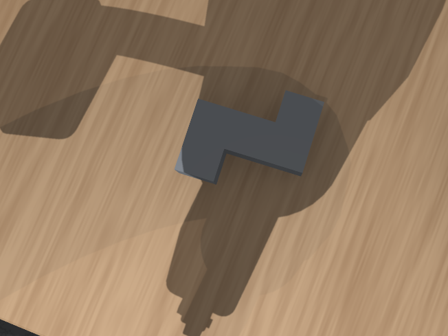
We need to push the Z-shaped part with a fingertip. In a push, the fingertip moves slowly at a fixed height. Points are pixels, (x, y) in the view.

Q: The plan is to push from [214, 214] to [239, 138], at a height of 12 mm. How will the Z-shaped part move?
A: It slides, and turns clockwise by about 10° (seen from above).

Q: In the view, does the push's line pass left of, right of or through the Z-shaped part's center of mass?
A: Left of it

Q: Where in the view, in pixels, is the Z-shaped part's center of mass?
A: [250, 138]

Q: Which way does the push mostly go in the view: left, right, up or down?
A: up
